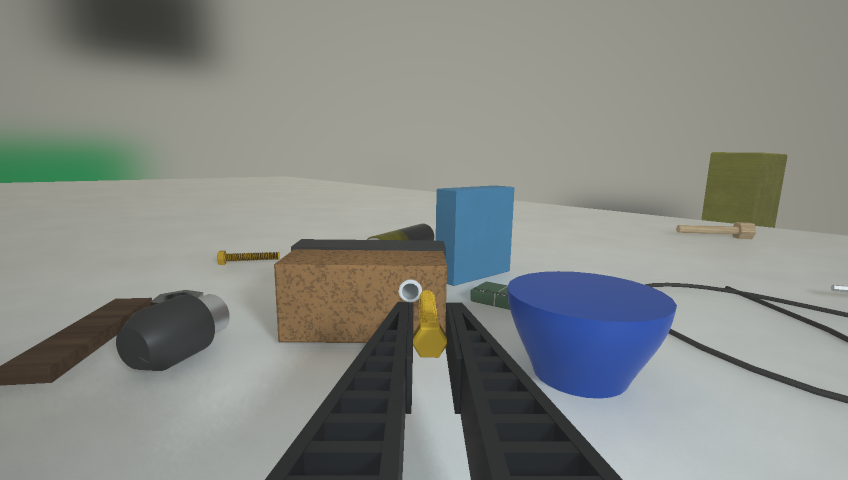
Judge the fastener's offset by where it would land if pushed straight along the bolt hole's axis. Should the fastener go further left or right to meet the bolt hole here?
left

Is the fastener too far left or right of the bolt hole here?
right
